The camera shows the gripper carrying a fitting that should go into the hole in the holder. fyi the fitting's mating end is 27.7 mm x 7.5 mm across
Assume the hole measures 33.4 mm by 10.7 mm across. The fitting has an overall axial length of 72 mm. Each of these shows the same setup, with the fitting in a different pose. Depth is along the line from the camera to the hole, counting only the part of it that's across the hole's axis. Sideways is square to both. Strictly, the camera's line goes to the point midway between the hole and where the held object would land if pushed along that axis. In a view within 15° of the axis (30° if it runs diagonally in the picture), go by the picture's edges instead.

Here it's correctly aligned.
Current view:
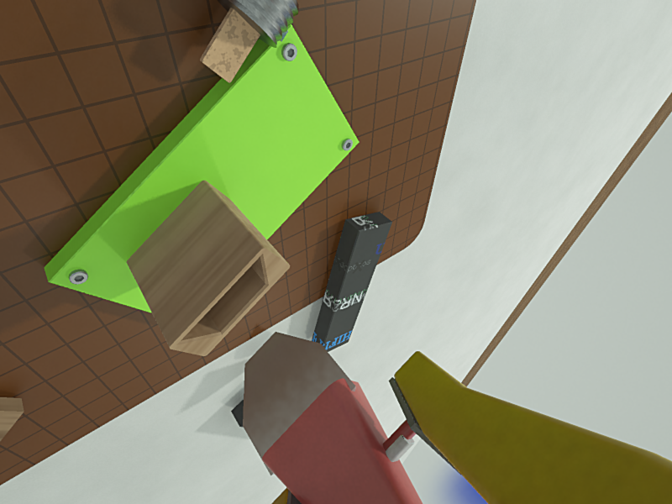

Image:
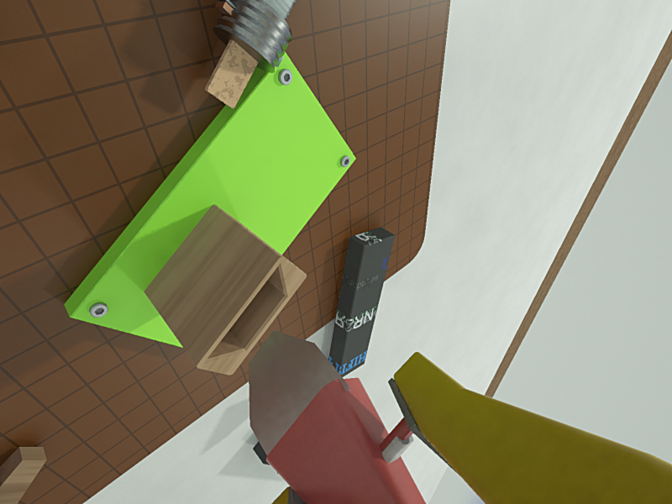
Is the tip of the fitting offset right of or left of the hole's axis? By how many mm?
3.5 mm left

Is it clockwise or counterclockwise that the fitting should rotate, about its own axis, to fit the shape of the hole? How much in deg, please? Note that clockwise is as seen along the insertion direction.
11 degrees clockwise

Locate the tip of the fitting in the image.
(264, 347)

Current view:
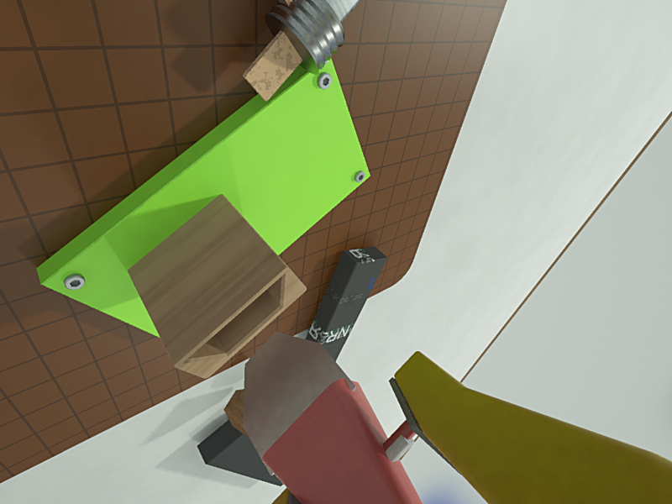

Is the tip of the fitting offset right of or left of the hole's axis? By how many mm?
0.2 mm right

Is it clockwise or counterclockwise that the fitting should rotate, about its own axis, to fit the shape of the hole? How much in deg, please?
9 degrees clockwise

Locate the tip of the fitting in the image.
(263, 348)

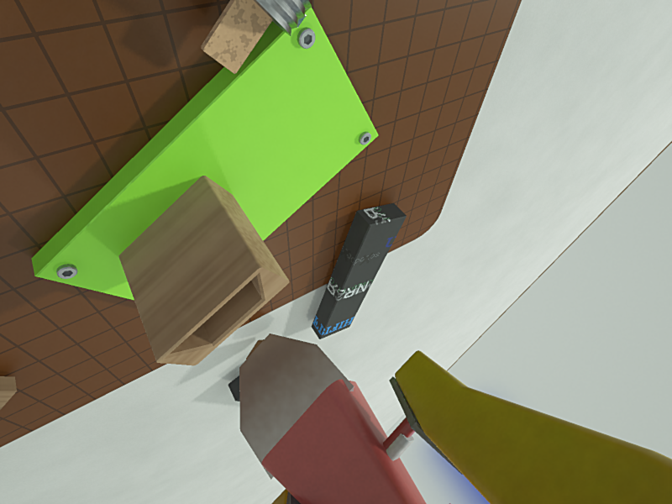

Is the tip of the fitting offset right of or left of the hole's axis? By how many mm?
3.8 mm right

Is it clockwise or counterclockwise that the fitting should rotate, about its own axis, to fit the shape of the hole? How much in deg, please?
2 degrees counterclockwise

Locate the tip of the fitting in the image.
(257, 351)
